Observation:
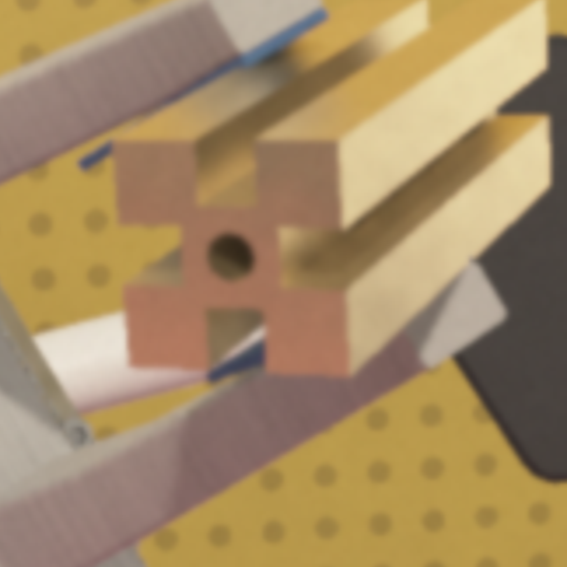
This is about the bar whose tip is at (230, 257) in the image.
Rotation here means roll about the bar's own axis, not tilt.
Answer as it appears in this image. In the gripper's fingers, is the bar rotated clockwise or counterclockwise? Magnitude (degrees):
clockwise, 29.3°
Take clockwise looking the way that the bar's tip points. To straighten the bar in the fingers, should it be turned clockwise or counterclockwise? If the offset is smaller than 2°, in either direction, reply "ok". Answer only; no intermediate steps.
clockwise
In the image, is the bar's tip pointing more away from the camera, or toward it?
toward
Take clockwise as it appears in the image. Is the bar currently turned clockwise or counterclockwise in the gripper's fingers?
clockwise
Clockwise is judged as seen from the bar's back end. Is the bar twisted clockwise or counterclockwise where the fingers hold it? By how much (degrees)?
counterclockwise, 29.3°
